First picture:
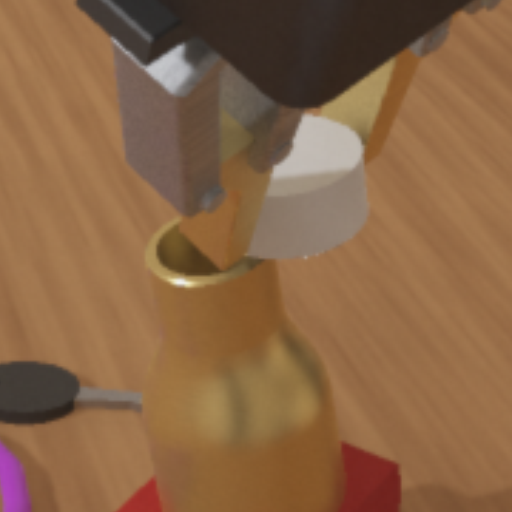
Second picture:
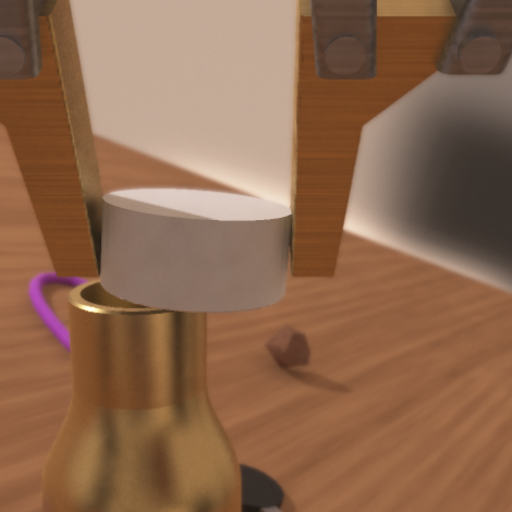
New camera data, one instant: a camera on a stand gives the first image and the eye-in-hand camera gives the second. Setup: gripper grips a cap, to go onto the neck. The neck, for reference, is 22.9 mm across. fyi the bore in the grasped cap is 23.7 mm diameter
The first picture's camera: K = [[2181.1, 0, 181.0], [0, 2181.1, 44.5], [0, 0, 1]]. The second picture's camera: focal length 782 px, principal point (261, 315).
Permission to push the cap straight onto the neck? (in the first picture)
Not yet. Tilt the cap's tail end 2 degrees to the left and 3 degrees nearer to the camera, pivoting on its leading end. Shift the cap 14.9 mm to the left and 1.9 mm further from the camera. Then slide it straight on.
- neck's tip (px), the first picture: (208, 244)
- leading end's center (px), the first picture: (289, 217)
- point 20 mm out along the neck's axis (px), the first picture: (191, 150)
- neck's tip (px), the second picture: (138, 291)
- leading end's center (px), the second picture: (193, 286)
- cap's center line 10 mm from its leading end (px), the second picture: (197, 221)
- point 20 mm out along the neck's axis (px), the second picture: (134, 170)
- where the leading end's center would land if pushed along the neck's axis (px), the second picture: (193, 312)
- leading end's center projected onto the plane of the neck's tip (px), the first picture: (292, 236)
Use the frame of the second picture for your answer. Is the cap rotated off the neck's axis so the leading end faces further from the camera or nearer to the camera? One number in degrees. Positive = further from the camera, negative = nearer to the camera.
0
